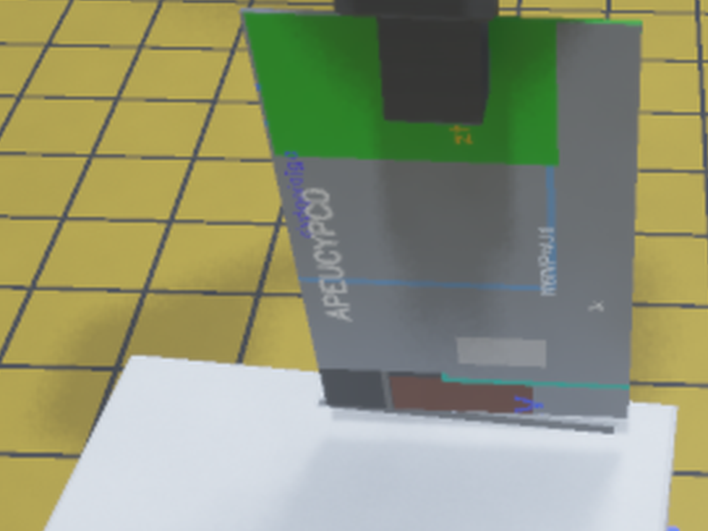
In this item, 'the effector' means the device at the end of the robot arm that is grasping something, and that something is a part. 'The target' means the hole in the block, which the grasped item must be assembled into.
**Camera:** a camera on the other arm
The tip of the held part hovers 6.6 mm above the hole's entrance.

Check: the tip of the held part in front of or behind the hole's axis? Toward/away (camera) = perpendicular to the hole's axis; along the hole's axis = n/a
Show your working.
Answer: Bottom at x=477, y=410, hole at x=464, y=414
Gap along the axis ≈ 6.6 mm
Pushed straight in, it lands at x=478, y=436
Its miss has a component of 23.3 px toward the viewer
Scale that way ≈ 3.89 px/mm
Offset = 23.3 / 3.89 = 6.0 mm
Final answer: in front
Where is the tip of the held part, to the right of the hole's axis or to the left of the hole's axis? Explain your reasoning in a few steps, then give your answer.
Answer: Bottom at x=477, y=410, hole at x=464, y=414
Gap along the axis ≈ 6.6 mm
Pushed straight in, it lands at x=478, y=436
Its miss has a component of 12.2 px to the right
Scale that way ≈ 5.49 px/mm
Offset = 12.2 / 5.49 = 2.2 mm
Final answer: right
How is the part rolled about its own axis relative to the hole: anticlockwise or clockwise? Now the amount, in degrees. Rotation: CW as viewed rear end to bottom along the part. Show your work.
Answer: Across its bottom, its midline runs from x=334, y=404 to x=620, y=416
Matched to the hole, that would run from x=336, y=397 to x=620, y=424
So it's rolled about 4° anticlockwise
Final answer: 4 degrees anticlockwise
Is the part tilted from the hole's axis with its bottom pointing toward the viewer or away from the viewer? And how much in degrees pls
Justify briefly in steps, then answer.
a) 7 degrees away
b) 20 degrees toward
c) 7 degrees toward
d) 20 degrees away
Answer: Bottom at x=477, y=410
50 mm back along its center line: x=458, y=209
If it were straight, that would be at x=465, y=181
The difference has a component of 24.9 px toward the viewer
At about 3.91 px/mm, that's 24.9 / 3.91 = 6.4 mm
Its rear end leans asin(6.4 / 50) = 7° that way, so its bottom points away from the viewer
Final answer: a
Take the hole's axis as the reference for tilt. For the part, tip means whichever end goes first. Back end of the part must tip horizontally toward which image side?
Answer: Right
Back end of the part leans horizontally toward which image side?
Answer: Left
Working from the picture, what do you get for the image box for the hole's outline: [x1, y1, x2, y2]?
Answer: [319, 396, 612, 432]
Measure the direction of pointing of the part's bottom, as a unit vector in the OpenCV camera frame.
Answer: [0.00, 0.62, 0.78]
